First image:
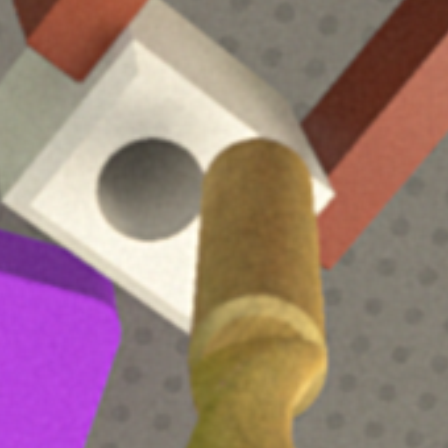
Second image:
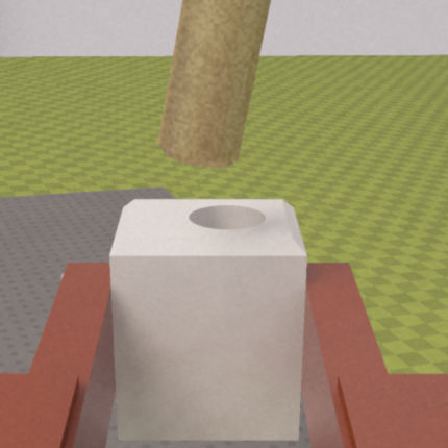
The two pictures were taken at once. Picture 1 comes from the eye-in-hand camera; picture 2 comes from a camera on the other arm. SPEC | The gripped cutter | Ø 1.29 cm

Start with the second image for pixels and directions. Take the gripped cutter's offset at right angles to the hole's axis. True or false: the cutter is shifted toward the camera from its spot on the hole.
True

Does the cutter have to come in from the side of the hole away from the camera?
No

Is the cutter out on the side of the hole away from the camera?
No

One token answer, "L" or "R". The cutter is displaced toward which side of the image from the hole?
L

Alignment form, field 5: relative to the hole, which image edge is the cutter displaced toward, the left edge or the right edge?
Left edge

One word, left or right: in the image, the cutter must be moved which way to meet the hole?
right

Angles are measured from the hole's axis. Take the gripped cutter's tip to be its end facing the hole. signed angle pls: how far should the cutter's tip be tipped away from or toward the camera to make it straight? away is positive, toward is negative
+2°

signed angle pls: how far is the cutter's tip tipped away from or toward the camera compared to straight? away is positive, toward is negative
-2°

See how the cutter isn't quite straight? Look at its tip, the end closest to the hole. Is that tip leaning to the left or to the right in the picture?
Left

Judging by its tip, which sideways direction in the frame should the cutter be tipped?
Right

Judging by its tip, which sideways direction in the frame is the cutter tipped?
Left
